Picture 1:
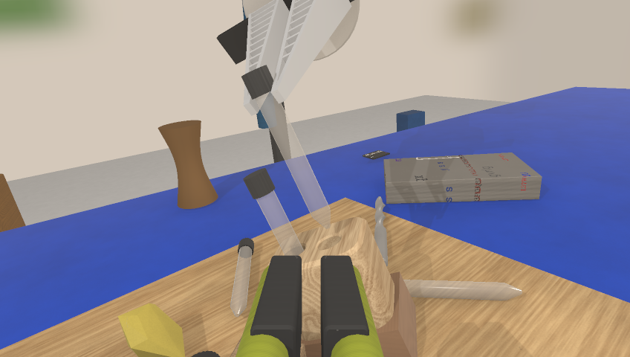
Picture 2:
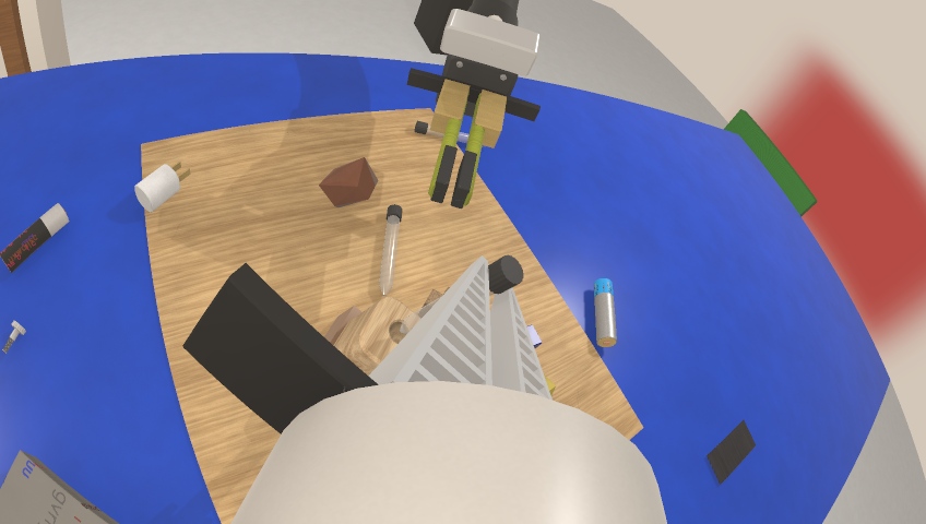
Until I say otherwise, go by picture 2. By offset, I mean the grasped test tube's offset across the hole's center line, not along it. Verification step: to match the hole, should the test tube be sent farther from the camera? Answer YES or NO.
YES
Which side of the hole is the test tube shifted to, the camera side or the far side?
The camera side, 3.2 mm.
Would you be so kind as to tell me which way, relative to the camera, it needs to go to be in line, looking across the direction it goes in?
Away from the camera
